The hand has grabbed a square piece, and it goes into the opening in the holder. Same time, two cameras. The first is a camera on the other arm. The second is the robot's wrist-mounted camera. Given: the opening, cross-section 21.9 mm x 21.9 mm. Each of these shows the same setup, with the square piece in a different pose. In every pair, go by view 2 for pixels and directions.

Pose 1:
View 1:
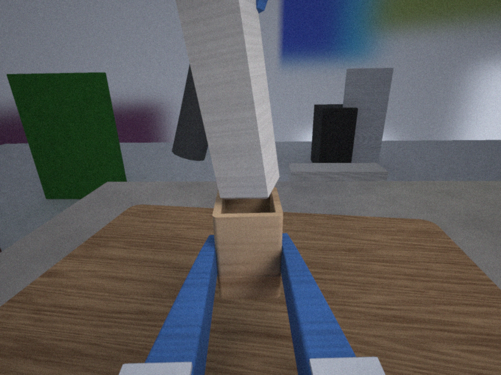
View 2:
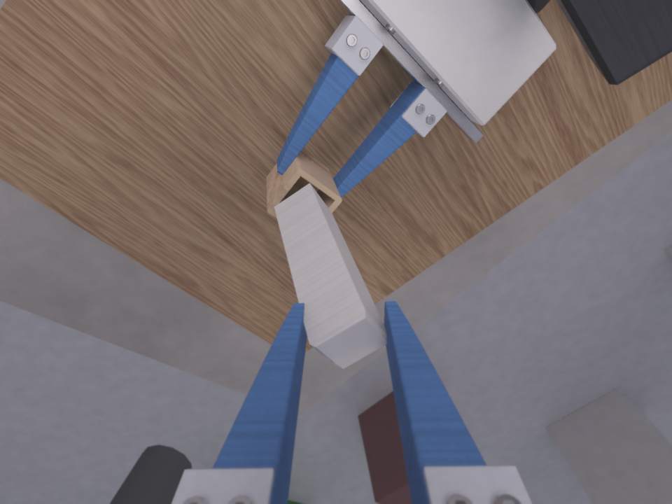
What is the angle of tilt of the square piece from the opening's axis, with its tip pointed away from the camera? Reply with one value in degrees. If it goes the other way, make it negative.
-7
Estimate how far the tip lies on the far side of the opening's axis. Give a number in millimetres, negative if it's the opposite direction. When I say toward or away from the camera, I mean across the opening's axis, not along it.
-1
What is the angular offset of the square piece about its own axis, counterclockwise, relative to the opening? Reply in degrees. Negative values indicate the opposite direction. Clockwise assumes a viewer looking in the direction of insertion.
-19
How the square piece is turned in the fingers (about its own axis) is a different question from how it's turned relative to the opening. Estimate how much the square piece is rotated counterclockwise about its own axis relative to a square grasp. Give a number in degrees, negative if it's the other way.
28
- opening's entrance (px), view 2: [304, 205]

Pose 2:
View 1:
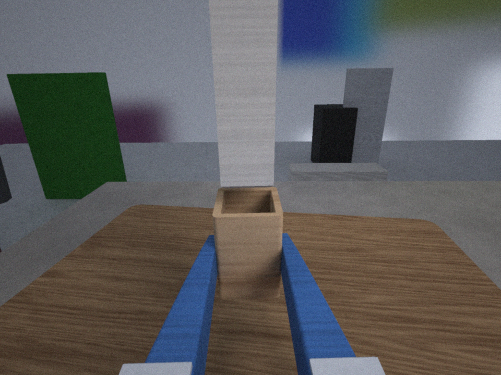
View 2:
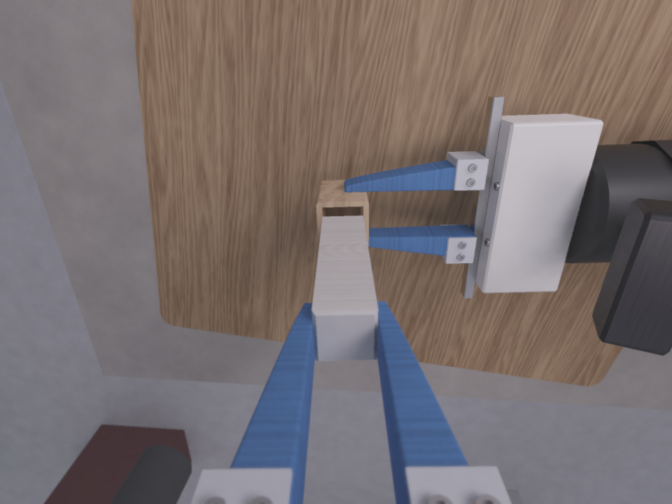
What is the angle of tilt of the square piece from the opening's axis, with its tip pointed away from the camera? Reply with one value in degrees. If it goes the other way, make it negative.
0
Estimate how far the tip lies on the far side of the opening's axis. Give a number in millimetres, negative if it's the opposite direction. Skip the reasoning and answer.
0
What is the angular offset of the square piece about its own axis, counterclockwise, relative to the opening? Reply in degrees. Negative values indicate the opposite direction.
0
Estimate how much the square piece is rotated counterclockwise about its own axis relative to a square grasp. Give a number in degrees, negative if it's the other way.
0
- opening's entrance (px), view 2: [343, 226]

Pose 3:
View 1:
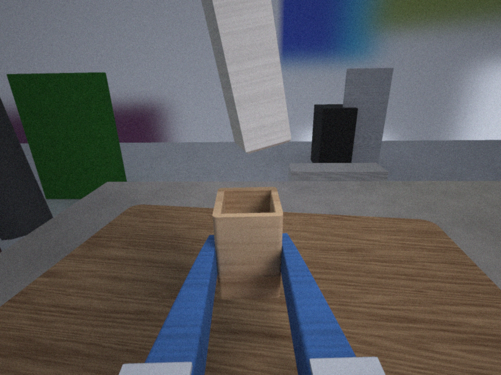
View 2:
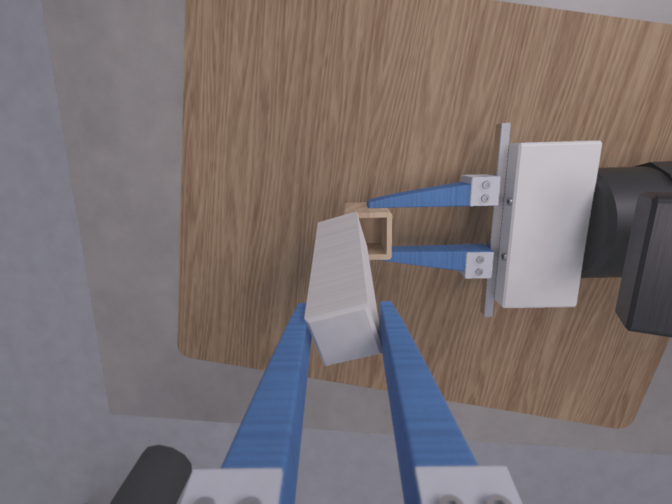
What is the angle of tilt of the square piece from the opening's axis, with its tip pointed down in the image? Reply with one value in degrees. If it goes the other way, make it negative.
-11
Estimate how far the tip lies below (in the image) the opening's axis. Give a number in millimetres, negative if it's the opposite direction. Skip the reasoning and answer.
-7
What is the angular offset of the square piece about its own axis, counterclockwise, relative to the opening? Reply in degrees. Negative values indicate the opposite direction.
15
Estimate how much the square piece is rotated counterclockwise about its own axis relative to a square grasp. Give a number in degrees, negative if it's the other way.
15
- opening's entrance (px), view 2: [367, 236]

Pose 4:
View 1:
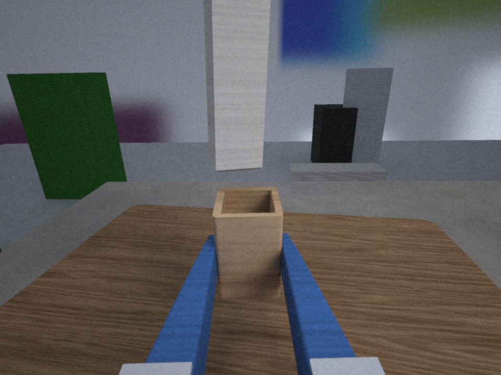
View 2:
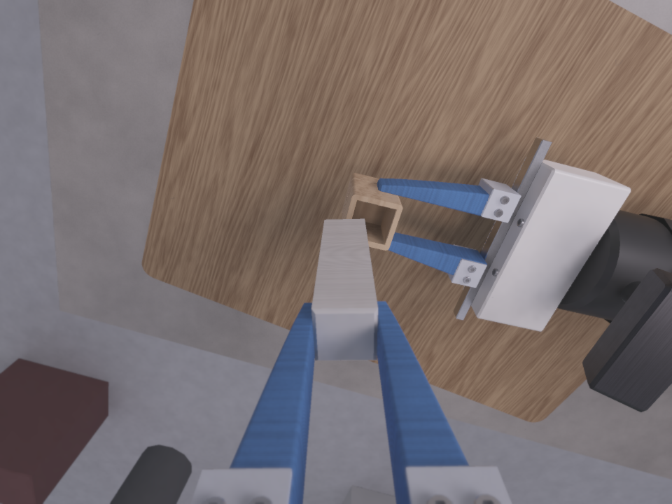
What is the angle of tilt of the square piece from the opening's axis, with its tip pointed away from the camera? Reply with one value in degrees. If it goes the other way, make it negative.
2
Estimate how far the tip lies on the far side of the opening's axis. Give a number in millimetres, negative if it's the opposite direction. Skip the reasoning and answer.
1
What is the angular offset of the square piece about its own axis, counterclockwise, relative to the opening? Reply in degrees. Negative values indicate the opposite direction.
15
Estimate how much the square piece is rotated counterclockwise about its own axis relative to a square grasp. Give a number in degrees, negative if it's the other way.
0
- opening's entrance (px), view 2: [371, 223]

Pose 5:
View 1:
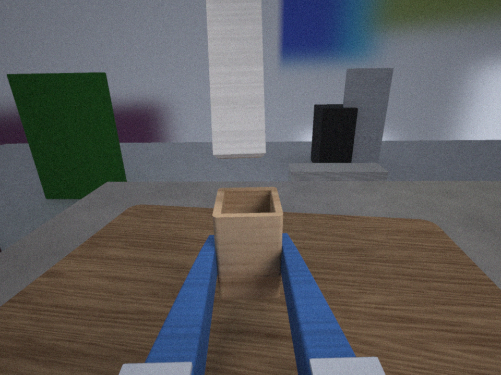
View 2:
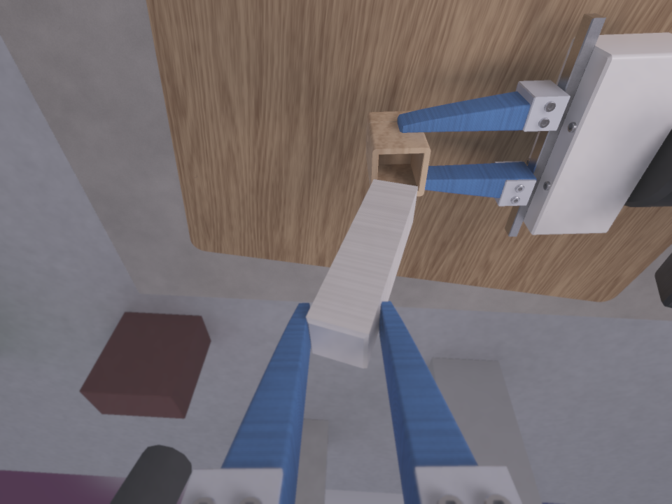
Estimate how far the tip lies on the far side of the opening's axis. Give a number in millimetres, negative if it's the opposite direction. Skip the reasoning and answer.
2
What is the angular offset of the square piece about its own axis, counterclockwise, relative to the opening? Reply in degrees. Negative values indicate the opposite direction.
0
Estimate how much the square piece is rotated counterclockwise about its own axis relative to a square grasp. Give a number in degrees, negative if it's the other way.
0
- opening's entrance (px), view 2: [399, 173]

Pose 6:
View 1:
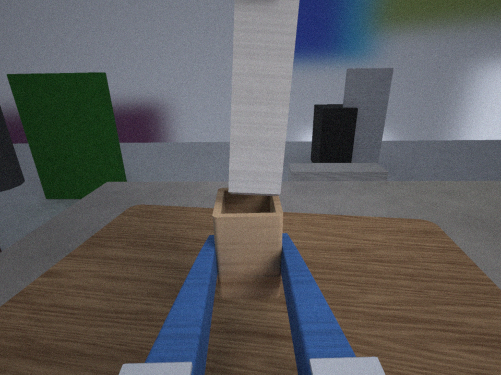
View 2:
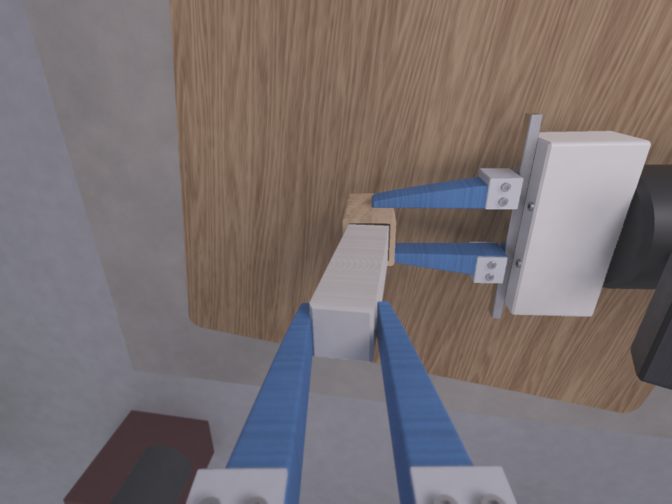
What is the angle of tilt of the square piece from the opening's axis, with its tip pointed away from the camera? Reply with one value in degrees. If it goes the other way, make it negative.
4
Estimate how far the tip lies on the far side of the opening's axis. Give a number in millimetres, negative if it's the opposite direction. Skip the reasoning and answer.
-3
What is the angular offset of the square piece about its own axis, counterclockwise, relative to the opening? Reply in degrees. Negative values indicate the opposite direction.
0
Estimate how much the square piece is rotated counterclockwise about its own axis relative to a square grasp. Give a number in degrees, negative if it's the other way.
-1
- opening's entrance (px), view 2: [368, 242]
